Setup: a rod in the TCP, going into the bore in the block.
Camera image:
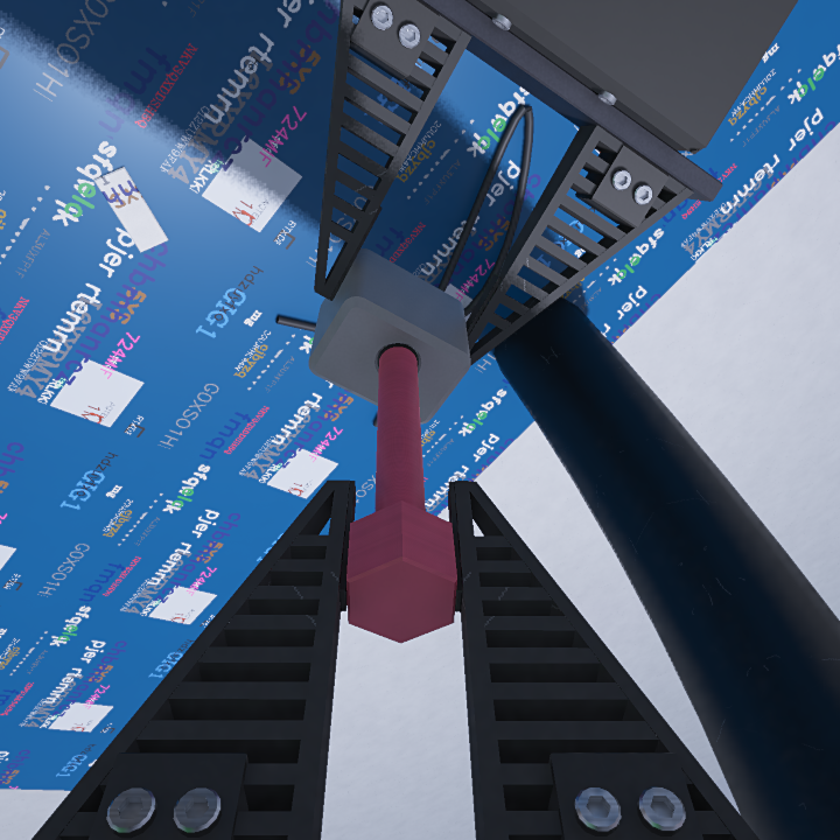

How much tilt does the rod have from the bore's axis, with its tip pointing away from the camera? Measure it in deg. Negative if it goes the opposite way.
+1

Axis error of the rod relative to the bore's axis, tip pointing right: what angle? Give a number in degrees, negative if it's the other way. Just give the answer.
-1

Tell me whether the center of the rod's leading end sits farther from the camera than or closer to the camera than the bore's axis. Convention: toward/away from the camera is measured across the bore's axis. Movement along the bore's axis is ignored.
Closer

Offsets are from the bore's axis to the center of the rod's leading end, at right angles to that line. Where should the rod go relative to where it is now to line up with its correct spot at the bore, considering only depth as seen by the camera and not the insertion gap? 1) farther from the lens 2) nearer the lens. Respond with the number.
1

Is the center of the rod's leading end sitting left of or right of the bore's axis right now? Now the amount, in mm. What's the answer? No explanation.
0 mm

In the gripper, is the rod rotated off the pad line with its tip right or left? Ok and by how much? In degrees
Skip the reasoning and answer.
Left, 1 degree
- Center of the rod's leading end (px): (398, 363)
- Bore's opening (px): (398, 362)
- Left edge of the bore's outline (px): (377, 362)
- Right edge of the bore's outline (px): (418, 363)
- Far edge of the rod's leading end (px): (397, 380)
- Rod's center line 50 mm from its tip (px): (399, 479)
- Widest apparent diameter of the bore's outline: 42 px
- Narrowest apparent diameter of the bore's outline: 36 px
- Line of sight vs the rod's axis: 29 degrees
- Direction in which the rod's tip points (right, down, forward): [-0.03, -0.56, 0.83]
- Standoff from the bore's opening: 3 mm
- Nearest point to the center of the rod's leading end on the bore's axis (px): (397, 368)
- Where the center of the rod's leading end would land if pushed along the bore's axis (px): (398, 357)
